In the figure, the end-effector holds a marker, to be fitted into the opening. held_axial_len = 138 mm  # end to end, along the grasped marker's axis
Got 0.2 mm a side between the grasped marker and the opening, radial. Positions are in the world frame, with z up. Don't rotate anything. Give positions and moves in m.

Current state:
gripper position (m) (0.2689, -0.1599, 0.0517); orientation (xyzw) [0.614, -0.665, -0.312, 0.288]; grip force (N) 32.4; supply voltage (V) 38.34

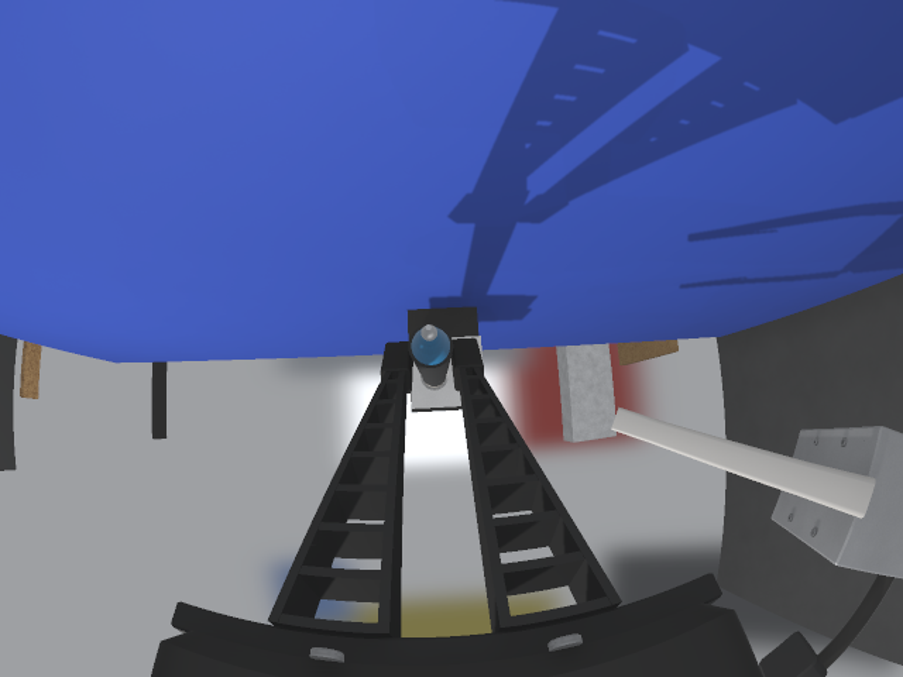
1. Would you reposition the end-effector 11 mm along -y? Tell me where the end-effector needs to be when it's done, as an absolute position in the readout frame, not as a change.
(0.2689, -0.1709, 0.0517)
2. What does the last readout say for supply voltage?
38.34 V
